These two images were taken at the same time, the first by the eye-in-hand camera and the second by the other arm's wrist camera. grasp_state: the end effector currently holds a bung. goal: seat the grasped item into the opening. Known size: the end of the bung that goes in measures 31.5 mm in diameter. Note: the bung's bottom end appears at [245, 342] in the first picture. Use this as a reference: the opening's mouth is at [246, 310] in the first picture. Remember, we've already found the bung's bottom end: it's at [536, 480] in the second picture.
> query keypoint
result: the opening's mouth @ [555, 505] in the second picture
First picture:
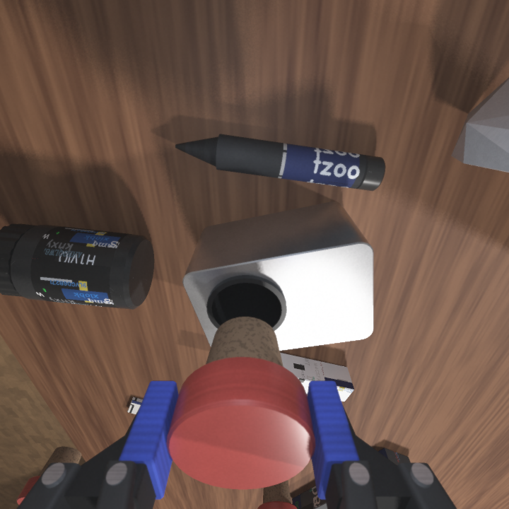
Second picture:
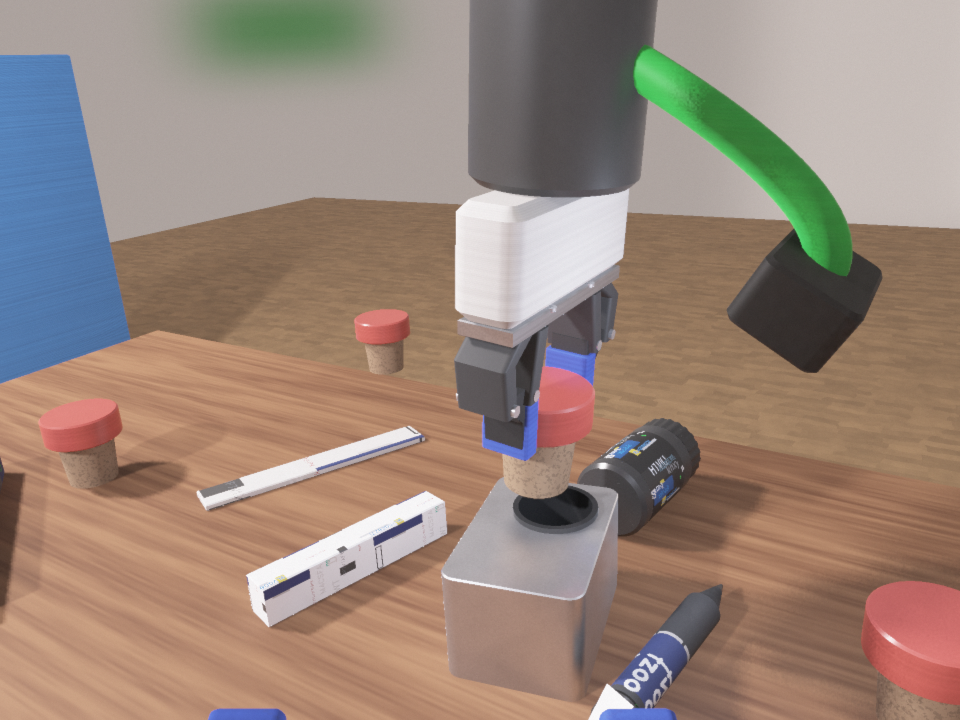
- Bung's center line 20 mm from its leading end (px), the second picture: [538, 439]
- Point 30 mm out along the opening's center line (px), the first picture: [243, 368]
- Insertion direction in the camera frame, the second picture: [0.05, 0.94, 0.34]

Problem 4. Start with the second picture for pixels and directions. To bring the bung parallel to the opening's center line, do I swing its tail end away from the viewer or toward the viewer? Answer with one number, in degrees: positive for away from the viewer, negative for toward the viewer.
3

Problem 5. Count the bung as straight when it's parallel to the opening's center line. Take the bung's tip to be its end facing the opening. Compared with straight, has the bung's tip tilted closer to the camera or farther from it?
Farther from the camera.
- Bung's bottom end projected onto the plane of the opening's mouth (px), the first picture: [246, 325]

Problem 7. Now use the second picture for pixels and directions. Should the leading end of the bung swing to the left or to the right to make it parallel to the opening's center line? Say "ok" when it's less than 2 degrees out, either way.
Right

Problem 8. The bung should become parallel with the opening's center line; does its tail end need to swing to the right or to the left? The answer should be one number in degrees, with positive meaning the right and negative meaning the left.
-4
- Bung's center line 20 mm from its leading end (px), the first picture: [244, 380]

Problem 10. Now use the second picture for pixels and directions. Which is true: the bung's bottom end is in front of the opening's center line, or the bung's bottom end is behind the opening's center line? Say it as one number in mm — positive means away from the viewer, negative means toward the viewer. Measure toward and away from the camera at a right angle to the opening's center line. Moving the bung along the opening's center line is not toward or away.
4.5

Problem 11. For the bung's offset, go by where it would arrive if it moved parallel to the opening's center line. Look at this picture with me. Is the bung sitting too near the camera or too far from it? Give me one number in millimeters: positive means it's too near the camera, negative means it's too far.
-4.5 mm
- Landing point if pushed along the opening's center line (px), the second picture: [536, 500]
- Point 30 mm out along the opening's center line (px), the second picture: [554, 442]
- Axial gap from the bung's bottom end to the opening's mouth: 10.0 mm

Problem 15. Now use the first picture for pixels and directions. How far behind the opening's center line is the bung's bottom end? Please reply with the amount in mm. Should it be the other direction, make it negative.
9.1
